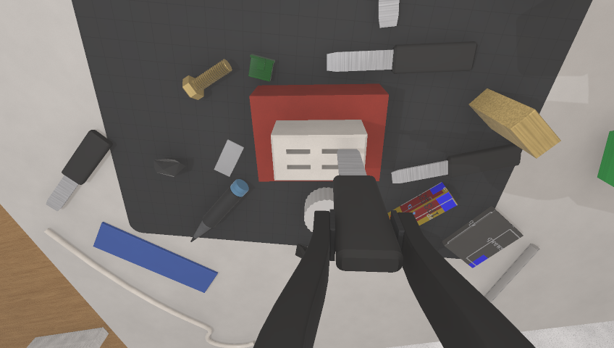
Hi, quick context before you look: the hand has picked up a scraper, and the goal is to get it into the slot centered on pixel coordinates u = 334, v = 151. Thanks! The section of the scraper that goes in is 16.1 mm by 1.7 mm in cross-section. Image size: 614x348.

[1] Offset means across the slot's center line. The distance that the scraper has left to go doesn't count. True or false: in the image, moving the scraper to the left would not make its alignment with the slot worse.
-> True
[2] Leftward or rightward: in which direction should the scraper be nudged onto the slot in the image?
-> Leftward
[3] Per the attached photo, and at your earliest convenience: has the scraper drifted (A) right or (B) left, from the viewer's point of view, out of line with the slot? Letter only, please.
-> A
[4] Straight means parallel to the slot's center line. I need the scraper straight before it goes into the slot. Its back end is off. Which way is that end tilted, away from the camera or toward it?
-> Toward the camera.
